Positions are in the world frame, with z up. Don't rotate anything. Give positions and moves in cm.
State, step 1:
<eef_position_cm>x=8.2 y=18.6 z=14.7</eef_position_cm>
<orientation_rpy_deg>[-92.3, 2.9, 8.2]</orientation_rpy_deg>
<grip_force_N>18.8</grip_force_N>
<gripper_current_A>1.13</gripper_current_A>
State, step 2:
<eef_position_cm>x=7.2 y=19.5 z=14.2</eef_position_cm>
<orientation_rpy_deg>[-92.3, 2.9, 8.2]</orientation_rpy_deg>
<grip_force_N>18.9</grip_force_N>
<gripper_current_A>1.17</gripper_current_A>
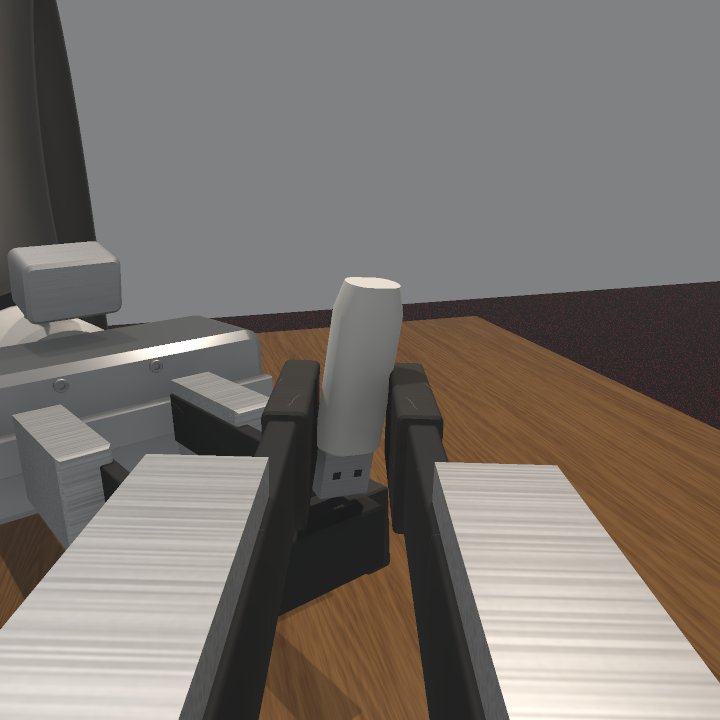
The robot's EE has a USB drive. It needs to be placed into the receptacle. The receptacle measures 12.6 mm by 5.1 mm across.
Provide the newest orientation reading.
[-92.3, 2.9, 8.2]
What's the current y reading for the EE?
19.5
